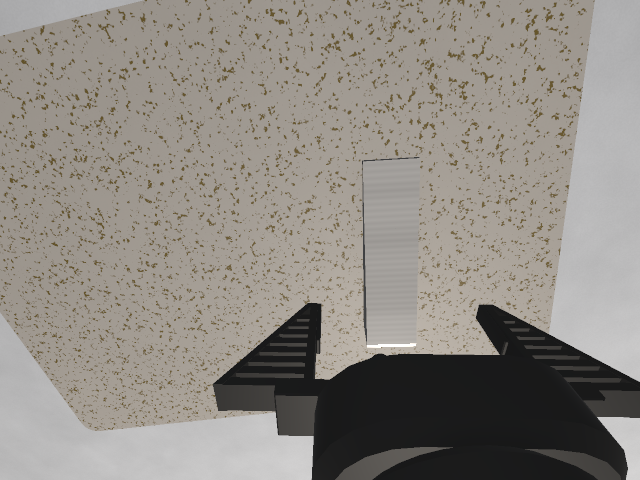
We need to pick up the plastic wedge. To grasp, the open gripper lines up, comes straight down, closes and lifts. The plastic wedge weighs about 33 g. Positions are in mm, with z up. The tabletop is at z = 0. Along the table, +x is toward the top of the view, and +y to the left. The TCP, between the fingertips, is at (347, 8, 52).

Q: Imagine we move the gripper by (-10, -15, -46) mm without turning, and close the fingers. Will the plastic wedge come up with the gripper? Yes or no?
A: Yes

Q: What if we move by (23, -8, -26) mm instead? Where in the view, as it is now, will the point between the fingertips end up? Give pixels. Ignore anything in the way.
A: (408, 239)

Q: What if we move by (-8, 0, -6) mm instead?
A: (394, 316)

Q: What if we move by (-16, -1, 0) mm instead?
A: (398, 339)

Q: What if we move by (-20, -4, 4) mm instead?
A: (405, 352)

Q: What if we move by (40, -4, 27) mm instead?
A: (441, 260)

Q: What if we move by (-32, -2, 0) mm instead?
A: (396, 364)
